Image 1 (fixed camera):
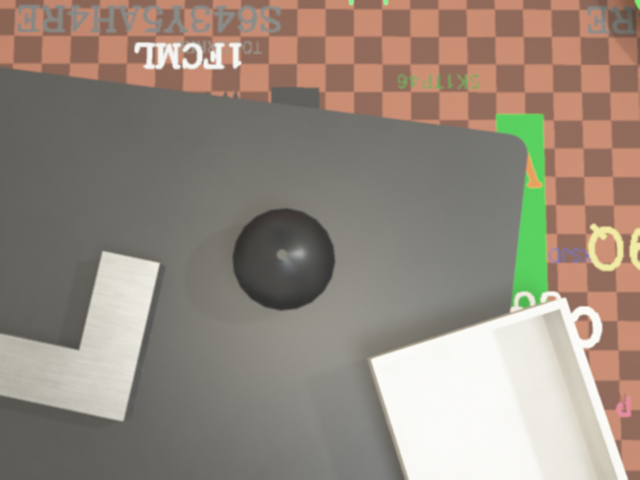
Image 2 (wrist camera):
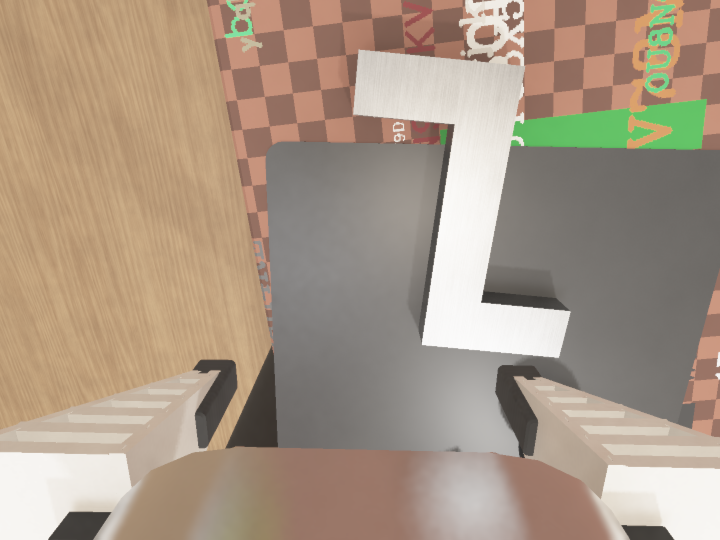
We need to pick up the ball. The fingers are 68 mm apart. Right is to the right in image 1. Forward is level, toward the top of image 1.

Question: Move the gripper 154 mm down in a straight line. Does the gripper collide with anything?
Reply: Yes
